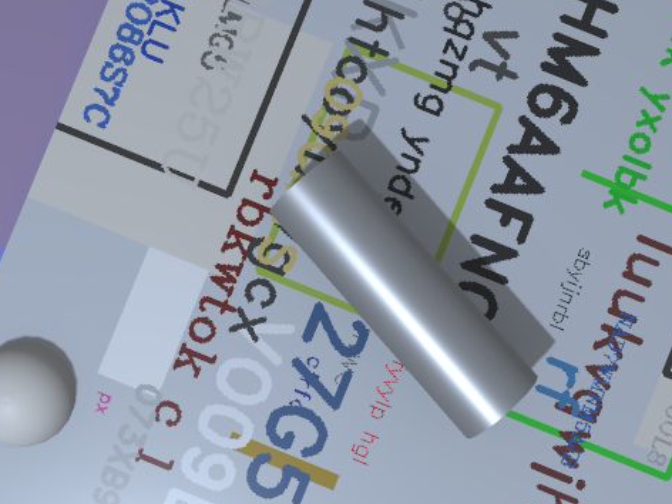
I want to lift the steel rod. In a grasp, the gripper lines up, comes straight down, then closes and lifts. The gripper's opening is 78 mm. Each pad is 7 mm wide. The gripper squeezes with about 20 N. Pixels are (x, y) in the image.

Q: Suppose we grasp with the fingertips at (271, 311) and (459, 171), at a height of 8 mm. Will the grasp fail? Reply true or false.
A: false
